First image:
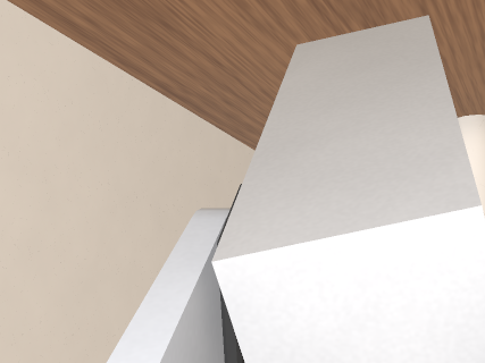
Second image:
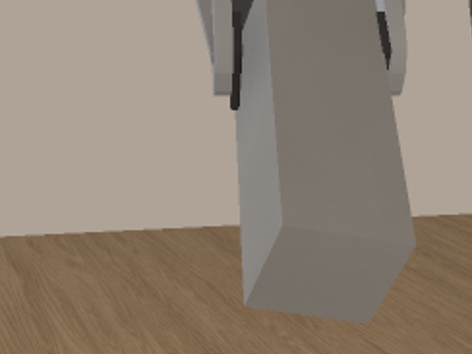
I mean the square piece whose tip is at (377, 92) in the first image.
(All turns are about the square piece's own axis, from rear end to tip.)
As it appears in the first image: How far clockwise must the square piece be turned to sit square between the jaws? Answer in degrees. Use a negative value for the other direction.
13
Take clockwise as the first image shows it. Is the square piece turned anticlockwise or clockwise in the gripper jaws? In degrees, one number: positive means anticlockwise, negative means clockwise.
13
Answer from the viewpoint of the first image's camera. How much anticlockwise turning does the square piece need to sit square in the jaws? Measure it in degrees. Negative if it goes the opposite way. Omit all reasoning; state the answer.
-13
